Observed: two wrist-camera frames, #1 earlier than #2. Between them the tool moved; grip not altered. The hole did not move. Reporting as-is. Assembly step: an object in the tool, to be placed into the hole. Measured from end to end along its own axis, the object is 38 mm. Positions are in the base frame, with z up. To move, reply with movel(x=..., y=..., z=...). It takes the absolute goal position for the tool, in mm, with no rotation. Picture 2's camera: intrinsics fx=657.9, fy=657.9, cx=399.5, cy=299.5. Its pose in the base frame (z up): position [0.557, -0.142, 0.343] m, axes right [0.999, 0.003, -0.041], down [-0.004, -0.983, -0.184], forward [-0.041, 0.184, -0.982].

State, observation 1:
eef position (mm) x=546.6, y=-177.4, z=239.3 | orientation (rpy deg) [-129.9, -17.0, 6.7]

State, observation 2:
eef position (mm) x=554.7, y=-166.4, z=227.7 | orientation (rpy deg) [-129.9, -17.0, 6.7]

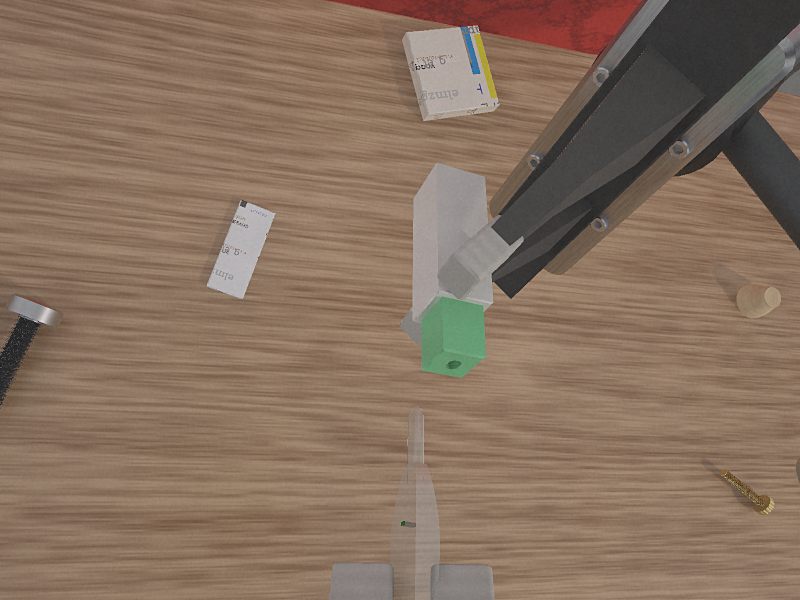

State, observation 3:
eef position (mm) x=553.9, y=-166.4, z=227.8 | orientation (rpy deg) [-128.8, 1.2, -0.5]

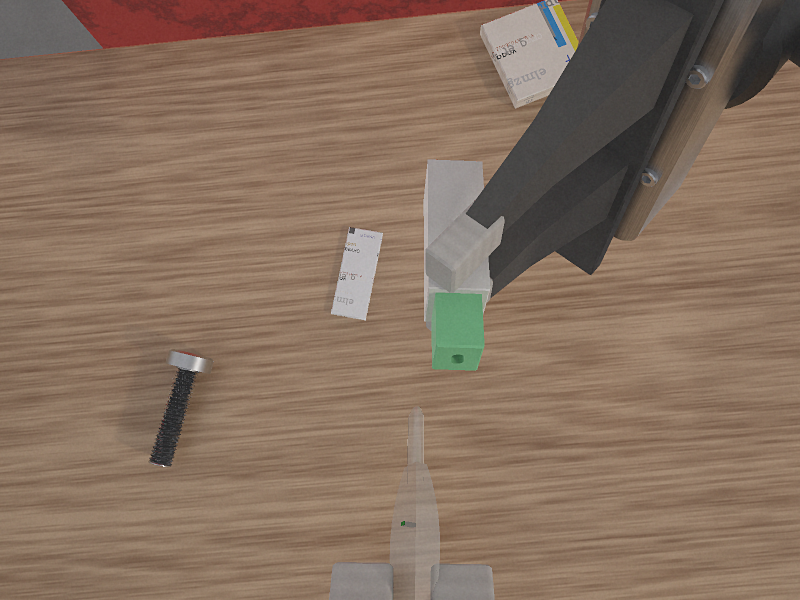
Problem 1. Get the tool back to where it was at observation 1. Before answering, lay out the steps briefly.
Now at x=553.9, y=-166.4, z=227.8
Move by x=-7.3, y=-11.0, z=11.5
x: 553.9 - 7.3 = 546.6
y: -166.4 - 11.0 = -177.4
z: 227.8 + 11.5 = 239.3
So: movel(x=546.6, y=-177.4, z=239.3)

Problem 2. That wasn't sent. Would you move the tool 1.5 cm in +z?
movel(x=553.9, y=-166.4, z=242.8)
